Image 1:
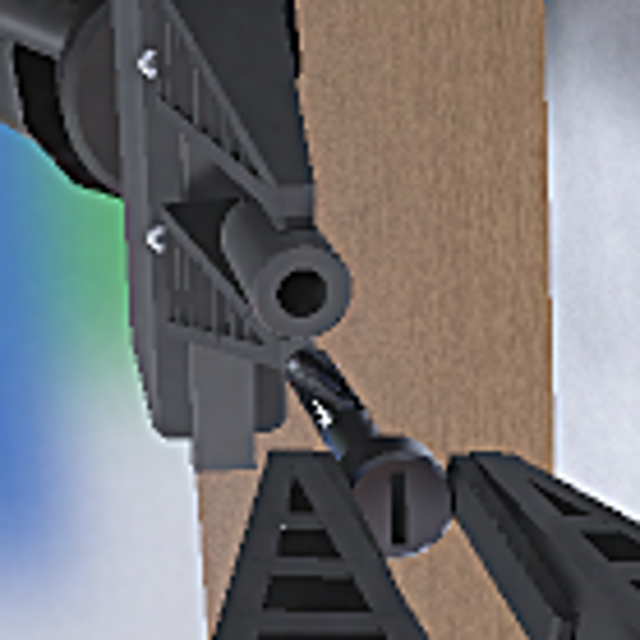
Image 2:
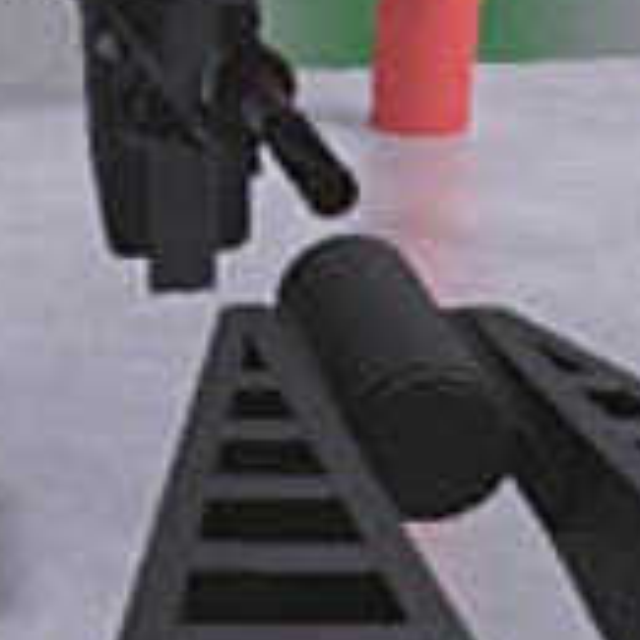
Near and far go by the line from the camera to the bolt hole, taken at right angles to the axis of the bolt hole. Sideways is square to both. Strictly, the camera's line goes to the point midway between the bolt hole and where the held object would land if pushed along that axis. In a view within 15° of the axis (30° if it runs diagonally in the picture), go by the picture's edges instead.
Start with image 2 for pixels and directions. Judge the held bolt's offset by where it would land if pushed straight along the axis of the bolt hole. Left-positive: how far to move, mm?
4 mm
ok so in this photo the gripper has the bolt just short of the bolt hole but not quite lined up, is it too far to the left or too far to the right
too far to the right
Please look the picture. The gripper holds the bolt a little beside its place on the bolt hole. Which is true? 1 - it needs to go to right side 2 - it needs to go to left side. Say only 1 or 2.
2
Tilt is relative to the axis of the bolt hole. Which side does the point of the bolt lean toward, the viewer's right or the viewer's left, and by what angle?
The viewer's right, 2.0°
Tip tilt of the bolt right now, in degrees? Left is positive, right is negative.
-2.0°
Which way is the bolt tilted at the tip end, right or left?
Right
